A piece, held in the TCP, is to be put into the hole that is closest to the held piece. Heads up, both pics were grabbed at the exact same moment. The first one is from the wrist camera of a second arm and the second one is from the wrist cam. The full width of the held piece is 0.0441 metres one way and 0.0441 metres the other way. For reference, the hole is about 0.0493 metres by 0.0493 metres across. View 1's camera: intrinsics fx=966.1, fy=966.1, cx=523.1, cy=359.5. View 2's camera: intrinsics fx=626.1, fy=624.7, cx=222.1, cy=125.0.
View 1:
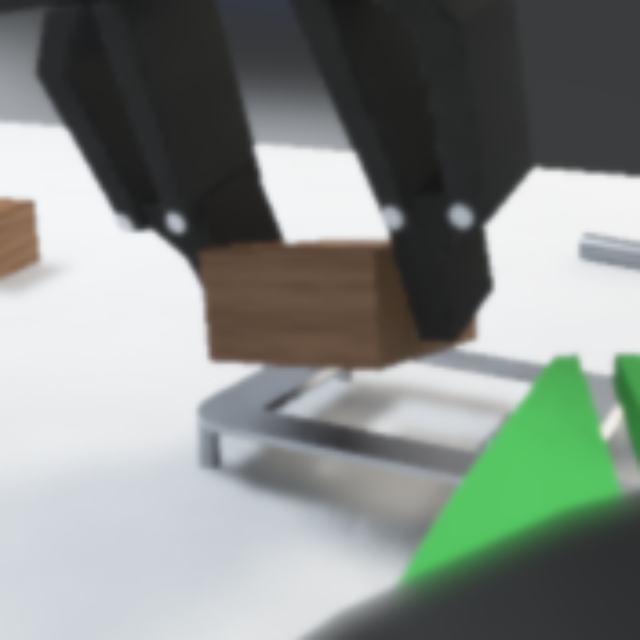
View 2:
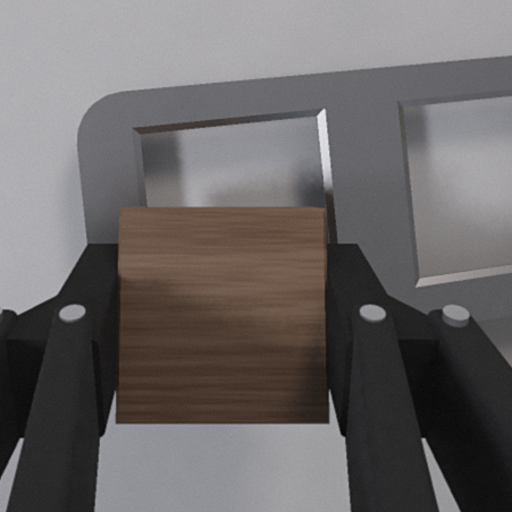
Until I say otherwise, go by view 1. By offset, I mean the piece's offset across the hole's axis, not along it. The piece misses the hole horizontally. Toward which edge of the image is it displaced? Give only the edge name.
left

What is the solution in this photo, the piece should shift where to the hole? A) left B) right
B

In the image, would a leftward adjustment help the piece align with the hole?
No

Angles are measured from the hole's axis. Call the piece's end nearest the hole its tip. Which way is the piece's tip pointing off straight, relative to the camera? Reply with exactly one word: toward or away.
toward

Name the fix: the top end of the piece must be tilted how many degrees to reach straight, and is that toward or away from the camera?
10 degrees toward the camera

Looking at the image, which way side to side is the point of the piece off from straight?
Right

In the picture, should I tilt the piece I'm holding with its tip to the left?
Yes

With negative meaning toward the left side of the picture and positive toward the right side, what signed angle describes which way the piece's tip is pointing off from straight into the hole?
+4°

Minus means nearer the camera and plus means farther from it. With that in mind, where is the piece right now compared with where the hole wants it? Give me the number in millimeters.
-11.7 mm
